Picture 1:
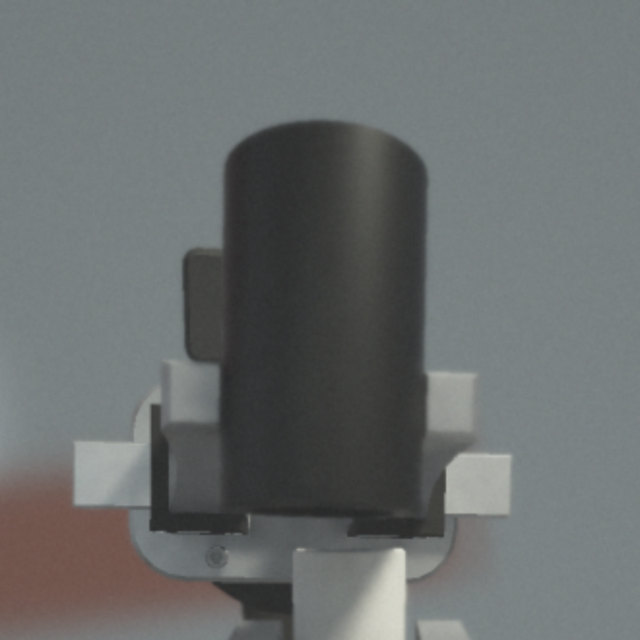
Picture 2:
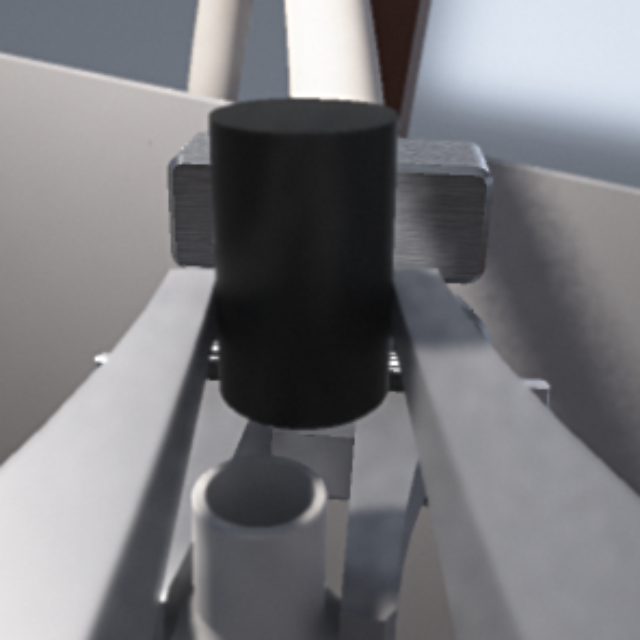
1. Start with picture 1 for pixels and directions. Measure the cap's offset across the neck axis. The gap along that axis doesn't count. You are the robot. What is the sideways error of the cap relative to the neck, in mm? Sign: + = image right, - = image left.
-3.1 mm
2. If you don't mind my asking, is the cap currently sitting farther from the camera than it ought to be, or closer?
closer
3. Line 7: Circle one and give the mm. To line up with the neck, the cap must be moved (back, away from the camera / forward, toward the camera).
Back, away from the camera, 15.5 mm
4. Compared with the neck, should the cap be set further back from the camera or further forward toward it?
Further back
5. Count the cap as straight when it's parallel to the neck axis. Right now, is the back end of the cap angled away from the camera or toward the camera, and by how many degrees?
Away from the camera, 1.8 degrees
